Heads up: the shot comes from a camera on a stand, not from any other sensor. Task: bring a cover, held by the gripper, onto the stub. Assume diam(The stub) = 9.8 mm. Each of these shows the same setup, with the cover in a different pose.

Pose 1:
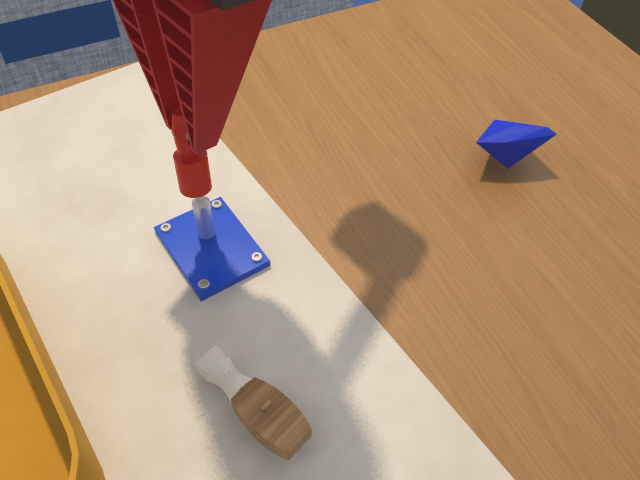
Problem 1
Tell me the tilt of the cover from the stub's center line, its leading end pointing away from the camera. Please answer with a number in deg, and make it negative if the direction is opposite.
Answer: -8
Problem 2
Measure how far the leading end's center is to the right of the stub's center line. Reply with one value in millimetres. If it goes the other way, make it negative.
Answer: -1.2
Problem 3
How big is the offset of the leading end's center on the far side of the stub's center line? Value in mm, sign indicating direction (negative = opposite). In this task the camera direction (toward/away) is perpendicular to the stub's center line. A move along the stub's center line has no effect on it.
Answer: -0.8
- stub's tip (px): [200, 199]
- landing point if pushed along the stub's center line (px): [198, 200]
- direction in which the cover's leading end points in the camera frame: [-0.01, 0.72, 0.69]

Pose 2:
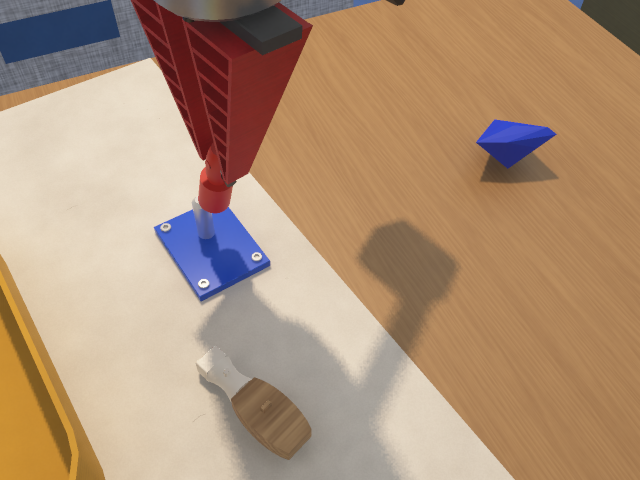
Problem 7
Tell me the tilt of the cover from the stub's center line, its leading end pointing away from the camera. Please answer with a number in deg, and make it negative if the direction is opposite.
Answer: +12
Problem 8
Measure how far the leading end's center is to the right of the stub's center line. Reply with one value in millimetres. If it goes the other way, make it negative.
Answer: +7.2
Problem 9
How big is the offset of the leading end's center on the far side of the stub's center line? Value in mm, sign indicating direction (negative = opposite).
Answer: -5.2
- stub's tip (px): [200, 199]
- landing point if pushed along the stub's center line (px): [214, 204]
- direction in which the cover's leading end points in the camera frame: [-0.22, 0.46, 0.86]

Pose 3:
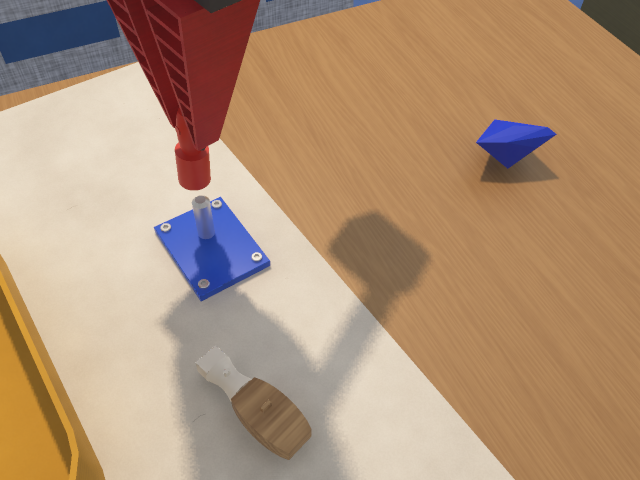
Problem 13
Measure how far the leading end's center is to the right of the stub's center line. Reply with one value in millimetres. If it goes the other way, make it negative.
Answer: -1.0
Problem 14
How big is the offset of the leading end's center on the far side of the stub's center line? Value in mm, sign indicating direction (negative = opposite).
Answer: +4.1
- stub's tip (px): [200, 199]
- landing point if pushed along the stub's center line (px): [197, 194]
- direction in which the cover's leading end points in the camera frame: [-0.09, 0.62, 0.78]

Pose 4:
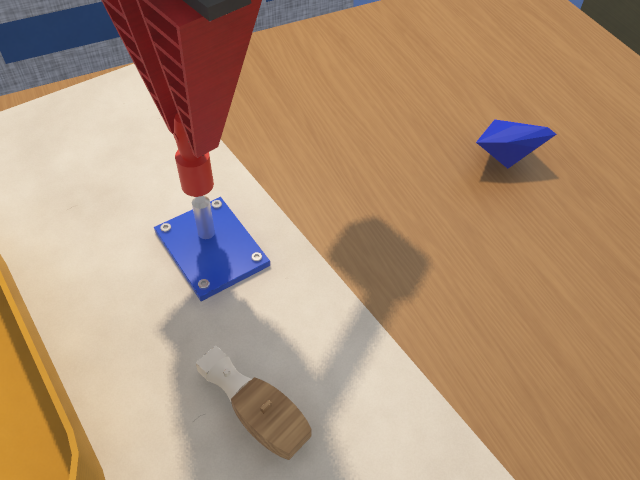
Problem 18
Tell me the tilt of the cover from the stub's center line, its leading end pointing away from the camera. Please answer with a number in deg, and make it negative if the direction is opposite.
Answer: 0
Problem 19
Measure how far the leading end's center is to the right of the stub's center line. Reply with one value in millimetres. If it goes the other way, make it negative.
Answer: 0.0
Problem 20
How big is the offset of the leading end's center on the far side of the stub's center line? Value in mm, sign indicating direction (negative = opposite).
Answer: 0.0
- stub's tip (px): [200, 199]
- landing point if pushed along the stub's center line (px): [200, 199]
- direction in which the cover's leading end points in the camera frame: [-0.03, 0.62, 0.79]

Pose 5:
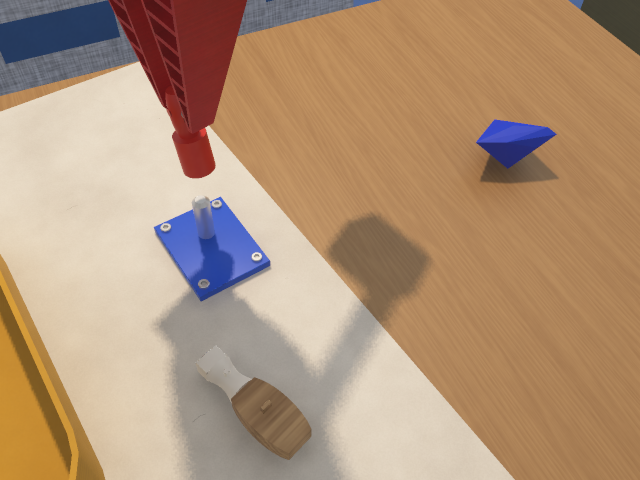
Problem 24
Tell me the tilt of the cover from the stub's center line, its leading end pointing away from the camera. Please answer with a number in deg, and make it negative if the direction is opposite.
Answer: -8
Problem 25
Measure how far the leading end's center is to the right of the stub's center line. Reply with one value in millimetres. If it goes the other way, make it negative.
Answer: +2.5
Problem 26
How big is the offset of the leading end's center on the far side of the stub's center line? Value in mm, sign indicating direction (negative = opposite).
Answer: +1.3
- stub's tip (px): [200, 199]
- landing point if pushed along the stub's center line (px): [204, 197]
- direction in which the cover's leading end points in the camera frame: [0.10, 0.70, 0.71]

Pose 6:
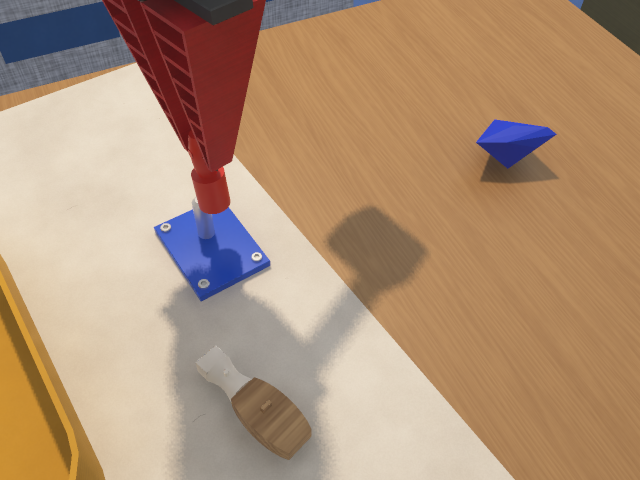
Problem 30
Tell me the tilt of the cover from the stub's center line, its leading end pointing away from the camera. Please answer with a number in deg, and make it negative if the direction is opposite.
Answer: -5
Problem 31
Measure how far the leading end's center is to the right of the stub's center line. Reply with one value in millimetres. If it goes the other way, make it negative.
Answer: +7.2
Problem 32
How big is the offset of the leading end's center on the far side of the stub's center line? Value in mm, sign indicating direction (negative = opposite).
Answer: -6.7
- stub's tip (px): [200, 199]
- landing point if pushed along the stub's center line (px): [215, 206]
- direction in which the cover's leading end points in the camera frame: [0.04, 0.67, 0.74]

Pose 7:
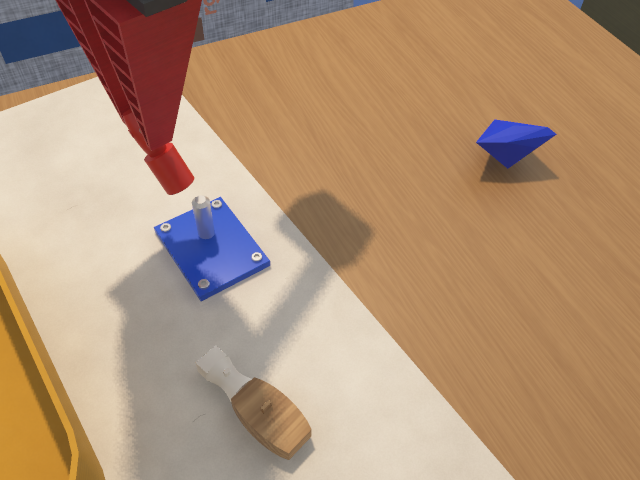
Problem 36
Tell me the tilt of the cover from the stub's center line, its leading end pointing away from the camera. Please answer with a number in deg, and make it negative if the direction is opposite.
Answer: -24
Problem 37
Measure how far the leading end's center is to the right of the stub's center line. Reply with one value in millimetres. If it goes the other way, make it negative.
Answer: -8.7
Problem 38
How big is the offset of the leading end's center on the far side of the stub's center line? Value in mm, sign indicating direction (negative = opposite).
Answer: +5.5
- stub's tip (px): [200, 199]
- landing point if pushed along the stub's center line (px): [182, 195]
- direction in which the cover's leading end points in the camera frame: [0.41, 0.75, 0.52]

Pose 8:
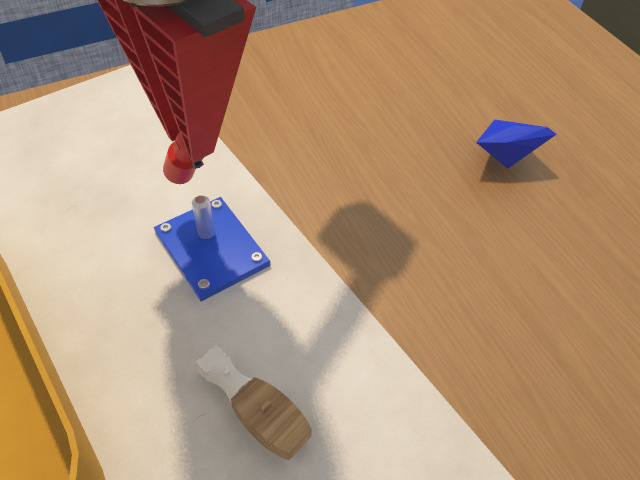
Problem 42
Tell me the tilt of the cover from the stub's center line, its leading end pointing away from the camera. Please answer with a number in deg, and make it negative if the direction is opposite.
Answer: +25
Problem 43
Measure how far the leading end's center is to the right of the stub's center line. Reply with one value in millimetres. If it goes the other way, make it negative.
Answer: -8.4
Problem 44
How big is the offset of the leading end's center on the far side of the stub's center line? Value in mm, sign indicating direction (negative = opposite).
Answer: +21.0
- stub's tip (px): [200, 199]
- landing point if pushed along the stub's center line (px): [179, 175]
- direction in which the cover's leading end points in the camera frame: [-0.34, 0.28, 0.90]
